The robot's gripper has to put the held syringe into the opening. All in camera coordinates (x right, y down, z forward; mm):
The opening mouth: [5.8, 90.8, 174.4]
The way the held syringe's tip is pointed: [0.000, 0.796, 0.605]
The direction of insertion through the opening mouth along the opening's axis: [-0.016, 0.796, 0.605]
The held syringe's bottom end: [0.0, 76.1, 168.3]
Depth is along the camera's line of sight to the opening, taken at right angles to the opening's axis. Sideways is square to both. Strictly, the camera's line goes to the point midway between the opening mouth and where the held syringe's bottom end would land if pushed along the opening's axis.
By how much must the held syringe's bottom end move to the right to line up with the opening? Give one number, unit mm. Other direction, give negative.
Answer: +6.3

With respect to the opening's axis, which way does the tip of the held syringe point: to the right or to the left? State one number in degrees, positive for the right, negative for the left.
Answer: +1

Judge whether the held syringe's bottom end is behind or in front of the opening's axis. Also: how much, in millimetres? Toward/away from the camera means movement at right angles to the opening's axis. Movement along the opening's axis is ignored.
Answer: 3.7 mm behind
